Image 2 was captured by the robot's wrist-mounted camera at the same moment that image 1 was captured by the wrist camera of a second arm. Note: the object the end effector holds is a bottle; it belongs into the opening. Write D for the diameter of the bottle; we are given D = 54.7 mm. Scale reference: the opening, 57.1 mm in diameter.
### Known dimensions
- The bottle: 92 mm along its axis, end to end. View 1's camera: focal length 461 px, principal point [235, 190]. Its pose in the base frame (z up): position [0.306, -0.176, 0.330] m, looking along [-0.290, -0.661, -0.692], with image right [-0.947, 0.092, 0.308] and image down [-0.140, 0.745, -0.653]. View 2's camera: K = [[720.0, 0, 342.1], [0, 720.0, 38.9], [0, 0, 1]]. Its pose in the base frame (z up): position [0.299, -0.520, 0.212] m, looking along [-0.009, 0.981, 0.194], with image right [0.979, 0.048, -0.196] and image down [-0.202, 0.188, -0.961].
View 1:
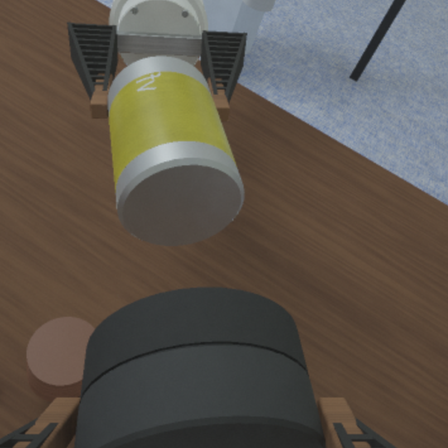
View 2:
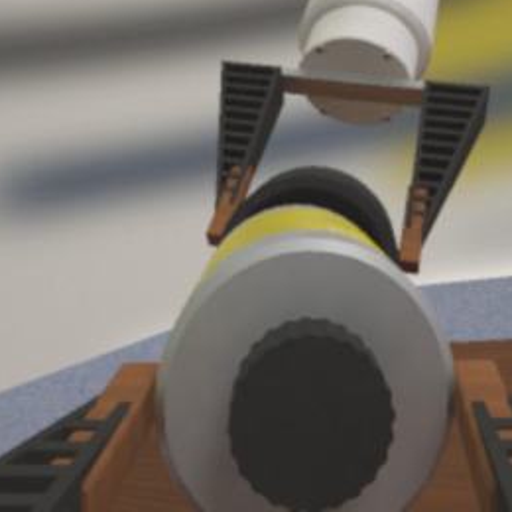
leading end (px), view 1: [183, 208]
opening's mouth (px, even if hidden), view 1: [194, 349]
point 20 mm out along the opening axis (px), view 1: [191, 299]
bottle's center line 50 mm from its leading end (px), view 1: [167, 135]
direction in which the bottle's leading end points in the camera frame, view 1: [0.24, 0.71, -0.66]
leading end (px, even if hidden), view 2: [295, 301]
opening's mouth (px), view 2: [307, 269]
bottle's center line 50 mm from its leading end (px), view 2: [302, 349]
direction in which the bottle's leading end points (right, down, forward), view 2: [-0.09, 0.15, 0.98]
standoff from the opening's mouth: 62.2 mm
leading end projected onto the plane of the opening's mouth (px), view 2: [310, 254]
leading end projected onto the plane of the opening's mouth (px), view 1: [191, 340]

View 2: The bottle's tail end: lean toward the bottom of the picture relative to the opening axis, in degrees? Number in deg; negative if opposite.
-4

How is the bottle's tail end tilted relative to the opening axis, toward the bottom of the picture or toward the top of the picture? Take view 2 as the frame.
up

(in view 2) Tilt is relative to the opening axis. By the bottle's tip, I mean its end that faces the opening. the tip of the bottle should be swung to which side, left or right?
right

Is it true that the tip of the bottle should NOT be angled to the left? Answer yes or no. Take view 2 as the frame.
yes

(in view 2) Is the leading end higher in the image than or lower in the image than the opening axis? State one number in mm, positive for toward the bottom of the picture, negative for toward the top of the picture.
-5.6

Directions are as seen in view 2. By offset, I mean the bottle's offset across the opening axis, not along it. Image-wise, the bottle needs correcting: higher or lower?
Lower

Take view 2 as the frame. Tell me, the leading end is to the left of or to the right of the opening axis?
right

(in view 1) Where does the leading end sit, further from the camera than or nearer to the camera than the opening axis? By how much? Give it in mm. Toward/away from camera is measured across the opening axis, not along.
nearer, 5.7 mm

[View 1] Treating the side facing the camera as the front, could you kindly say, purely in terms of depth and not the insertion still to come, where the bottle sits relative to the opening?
In front of it
